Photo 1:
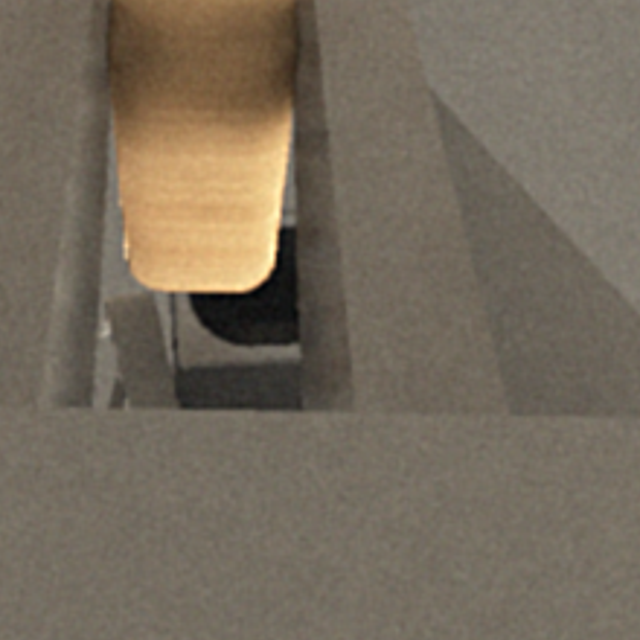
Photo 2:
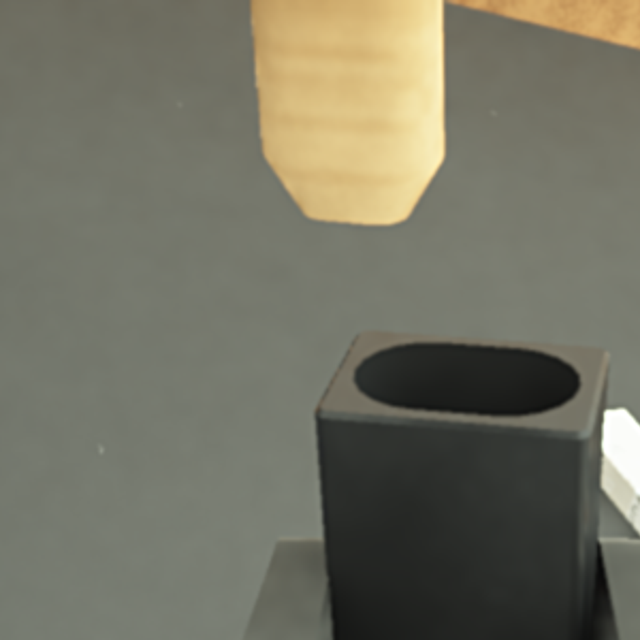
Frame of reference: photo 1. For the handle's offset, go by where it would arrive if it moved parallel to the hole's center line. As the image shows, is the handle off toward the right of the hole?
No
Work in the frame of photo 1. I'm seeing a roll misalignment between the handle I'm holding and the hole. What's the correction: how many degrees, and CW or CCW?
3.4° CCW
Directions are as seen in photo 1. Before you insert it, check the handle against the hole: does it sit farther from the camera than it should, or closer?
Closer
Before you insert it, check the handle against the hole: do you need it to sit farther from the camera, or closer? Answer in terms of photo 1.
Farther
